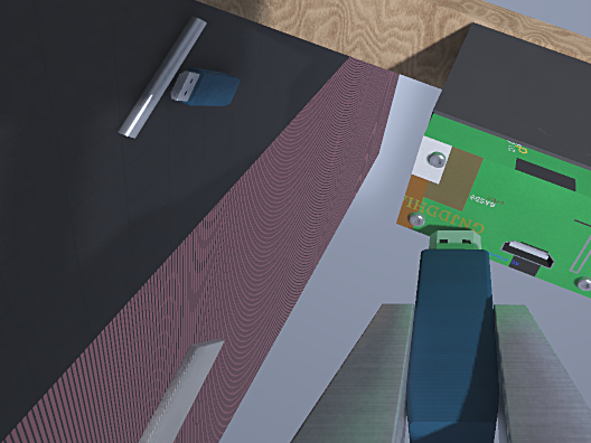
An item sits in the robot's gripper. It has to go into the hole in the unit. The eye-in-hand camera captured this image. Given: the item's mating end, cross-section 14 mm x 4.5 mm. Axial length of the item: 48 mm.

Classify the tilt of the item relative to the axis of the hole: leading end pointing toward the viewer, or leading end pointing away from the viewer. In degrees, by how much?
Away, 8°

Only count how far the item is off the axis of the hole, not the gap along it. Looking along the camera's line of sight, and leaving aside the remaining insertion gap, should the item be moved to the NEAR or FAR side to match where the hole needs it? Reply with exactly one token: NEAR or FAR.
FAR

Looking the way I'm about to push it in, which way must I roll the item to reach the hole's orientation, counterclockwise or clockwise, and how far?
Clockwise, 16°.

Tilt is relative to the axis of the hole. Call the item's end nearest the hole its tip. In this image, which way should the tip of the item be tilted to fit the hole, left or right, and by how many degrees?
Right, 11 degrees

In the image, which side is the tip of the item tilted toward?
Left
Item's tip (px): (455, 236)
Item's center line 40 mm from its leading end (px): (452, 390)
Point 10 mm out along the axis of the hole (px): (525, 286)
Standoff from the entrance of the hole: 3.0 mm
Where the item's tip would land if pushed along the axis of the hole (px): (457, 227)
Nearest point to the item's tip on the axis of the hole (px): (527, 262)
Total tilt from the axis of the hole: 14°
